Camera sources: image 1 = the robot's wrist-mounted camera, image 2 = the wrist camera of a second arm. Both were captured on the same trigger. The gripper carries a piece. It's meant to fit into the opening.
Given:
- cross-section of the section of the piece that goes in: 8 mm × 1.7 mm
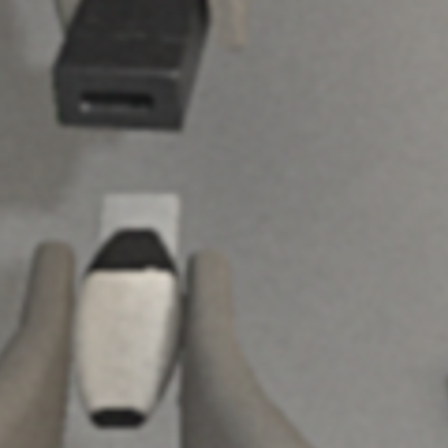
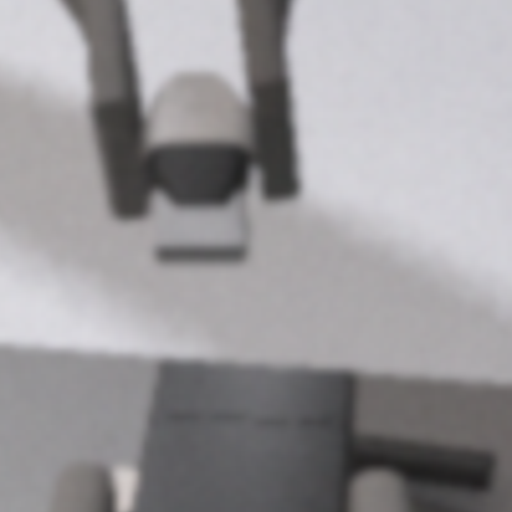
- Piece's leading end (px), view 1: [140, 200]
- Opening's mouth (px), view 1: [116, 101]
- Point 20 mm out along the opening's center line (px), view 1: [79, 213]
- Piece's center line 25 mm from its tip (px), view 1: [121, 377]
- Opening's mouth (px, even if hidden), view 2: [257, 406]
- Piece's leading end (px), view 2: [201, 254]
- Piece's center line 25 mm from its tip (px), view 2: [197, 107]
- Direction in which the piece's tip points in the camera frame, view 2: [0.04, 0.53, -0.85]
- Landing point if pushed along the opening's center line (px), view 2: [176, 390]
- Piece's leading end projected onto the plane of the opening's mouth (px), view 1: [169, 96]

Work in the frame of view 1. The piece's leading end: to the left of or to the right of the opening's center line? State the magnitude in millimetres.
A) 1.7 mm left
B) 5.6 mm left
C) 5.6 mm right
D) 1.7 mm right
C

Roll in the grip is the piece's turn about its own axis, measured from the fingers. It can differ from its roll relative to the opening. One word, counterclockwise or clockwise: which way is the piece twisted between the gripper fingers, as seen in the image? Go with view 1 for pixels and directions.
counterclockwise

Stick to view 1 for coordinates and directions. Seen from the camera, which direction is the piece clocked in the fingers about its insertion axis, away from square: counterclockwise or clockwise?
counterclockwise

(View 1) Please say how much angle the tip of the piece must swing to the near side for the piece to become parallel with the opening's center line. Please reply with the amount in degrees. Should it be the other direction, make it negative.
+2

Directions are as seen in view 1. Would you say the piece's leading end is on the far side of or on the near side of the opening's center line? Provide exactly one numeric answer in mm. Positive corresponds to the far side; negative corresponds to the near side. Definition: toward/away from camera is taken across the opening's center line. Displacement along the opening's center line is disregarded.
-3.0

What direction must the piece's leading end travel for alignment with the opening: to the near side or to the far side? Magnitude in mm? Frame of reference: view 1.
Far side, 3.0 mm

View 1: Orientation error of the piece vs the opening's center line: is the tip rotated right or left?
Left
